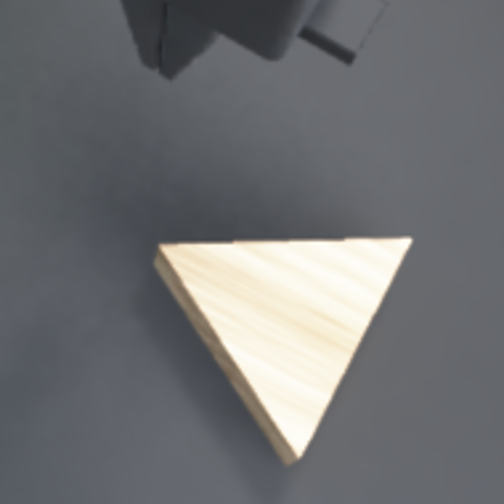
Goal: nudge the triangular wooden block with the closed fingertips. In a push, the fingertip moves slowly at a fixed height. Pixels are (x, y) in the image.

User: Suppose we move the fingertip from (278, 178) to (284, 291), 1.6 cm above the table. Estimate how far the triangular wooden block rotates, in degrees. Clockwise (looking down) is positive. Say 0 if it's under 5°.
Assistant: 0
